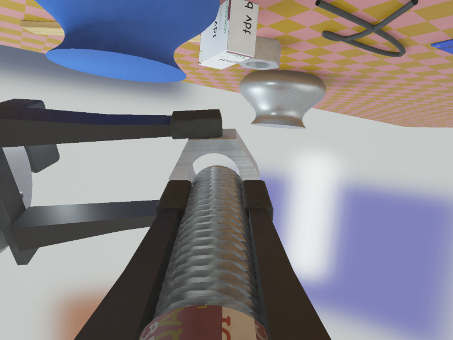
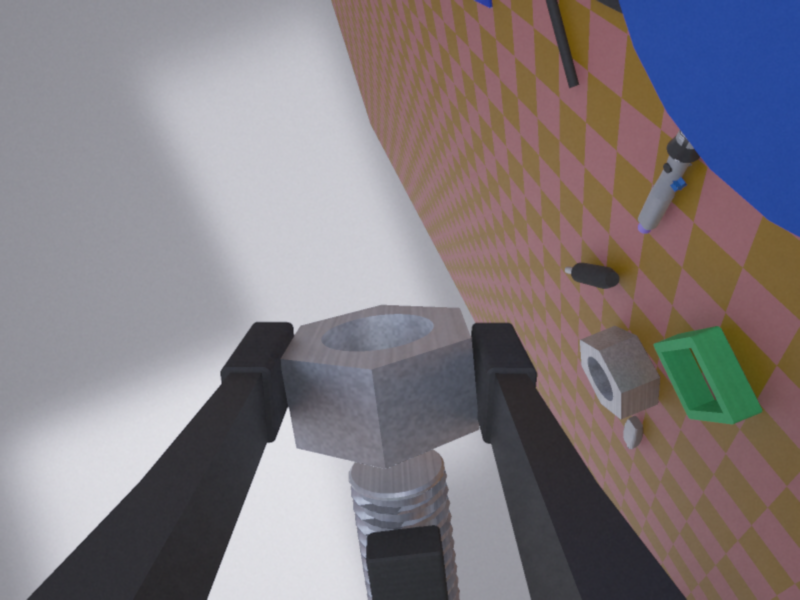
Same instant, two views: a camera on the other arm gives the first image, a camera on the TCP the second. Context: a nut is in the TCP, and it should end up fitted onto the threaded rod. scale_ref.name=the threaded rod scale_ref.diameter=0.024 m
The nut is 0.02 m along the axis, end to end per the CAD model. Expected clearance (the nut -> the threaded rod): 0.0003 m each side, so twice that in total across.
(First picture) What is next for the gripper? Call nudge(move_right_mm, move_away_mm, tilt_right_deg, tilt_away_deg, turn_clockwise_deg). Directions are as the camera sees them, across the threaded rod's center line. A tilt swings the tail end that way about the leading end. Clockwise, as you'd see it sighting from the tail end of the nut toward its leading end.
nudge(2.1, -0.2, 0, 0, 0)
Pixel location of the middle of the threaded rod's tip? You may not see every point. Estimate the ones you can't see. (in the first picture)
[217, 189]
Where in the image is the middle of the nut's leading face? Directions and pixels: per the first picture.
[214, 177]
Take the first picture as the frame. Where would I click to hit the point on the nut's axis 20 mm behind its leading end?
[215, 164]
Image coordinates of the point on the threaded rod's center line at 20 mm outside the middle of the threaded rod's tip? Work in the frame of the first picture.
[218, 173]
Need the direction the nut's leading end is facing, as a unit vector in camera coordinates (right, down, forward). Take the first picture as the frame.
[0.00, 0.34, -0.94]
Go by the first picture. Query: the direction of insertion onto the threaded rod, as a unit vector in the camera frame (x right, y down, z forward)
[0.00, 0.34, -0.94]
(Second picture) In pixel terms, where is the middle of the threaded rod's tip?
[396, 465]
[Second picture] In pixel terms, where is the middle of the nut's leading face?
[388, 415]
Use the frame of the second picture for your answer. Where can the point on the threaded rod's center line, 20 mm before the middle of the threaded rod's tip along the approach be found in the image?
[385, 388]
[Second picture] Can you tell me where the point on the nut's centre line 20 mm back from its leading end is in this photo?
[377, 332]
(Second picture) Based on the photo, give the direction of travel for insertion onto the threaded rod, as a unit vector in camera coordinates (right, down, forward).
[0.12, 0.96, 0.25]
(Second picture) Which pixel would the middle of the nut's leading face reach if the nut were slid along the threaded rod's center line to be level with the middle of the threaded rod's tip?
[396, 470]
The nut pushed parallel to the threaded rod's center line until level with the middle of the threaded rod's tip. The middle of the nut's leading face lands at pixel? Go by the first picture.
[212, 189]
